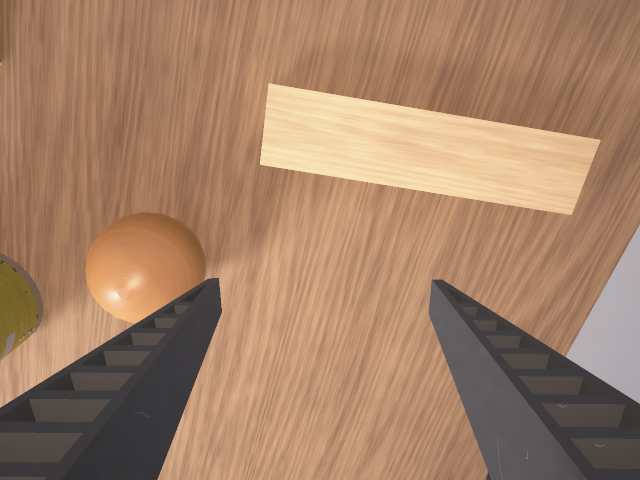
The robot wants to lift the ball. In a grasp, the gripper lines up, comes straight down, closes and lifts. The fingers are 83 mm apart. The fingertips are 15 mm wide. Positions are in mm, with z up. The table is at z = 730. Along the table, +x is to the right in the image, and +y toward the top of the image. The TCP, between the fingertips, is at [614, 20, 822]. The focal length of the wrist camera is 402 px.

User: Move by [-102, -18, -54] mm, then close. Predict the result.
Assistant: It's held firmly, and lifts cleanly.

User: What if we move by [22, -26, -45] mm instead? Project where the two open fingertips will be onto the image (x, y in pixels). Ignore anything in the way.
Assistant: [288, 299] and [446, 300]

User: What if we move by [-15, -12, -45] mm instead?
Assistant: [215, 275] and [377, 276]
